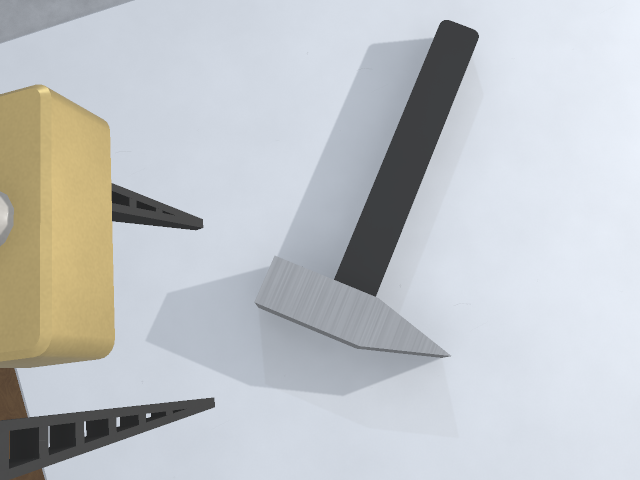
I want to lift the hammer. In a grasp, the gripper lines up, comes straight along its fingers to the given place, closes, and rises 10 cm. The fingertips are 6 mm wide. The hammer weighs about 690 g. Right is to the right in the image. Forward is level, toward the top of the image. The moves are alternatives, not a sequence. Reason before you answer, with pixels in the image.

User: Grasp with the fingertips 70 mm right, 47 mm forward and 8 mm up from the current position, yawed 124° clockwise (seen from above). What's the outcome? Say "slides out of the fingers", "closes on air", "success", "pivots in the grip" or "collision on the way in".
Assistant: Open fingertips: (279, 171) and (427, 250)
Their height above the table: 105 mm
Way in: clear.
Between the pads: nothing. They close 127 mm to the side of it.
Answer: closes on air

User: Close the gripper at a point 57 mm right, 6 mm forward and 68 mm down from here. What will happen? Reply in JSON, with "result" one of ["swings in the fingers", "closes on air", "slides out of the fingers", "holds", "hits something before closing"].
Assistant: Open fingertips: (316, 245) and (330, 384)
Their height above the table: 29 mm
Way in: clear.
The fingers overlap it by 3 mm from their tips.
They meet a corner or a slope.
That's too steep for friction to hold.
Answer: {"result": "slides out of the fingers"}

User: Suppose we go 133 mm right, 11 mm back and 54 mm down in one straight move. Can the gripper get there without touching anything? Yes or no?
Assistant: Path of the gripper's tip: (204, 311) to (462, 341)
Height above the table: 97 mm to 43 mm
Nothing is in the way.
Answer: Yes
